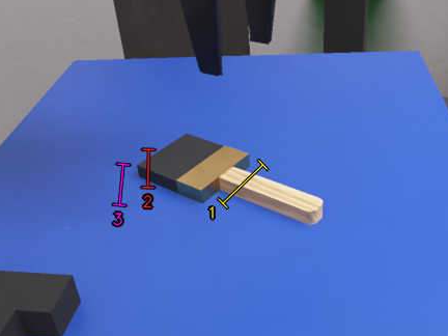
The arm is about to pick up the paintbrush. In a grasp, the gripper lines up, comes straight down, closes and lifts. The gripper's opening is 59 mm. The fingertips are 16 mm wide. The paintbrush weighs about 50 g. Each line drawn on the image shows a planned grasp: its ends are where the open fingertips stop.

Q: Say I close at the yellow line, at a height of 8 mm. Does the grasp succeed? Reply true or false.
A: true
